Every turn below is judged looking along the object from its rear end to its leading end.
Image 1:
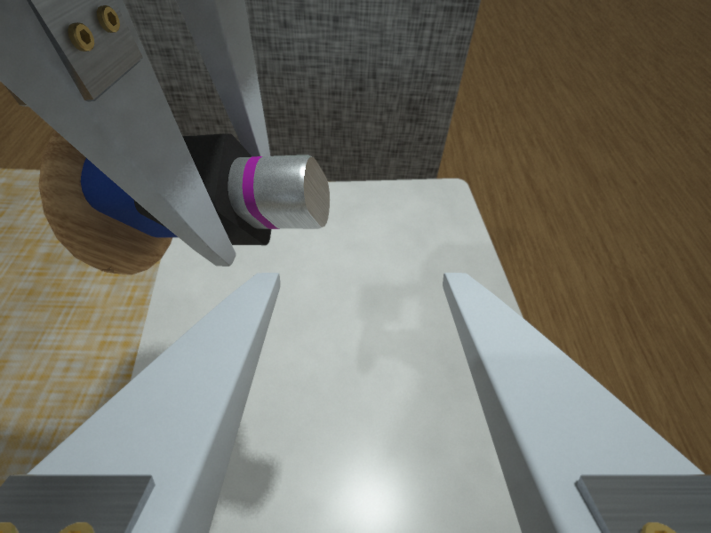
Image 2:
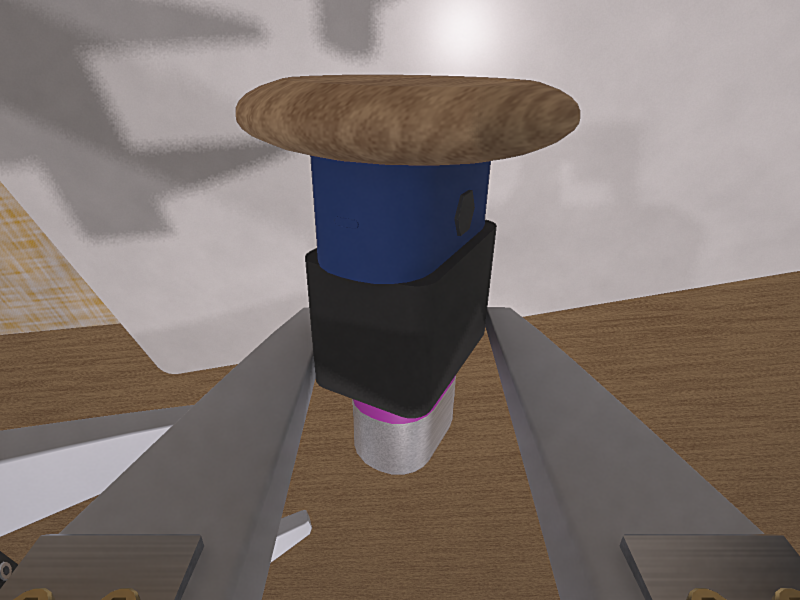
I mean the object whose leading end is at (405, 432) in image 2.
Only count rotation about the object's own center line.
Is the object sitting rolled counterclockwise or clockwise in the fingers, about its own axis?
Clockwise

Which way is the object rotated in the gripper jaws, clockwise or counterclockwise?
Clockwise
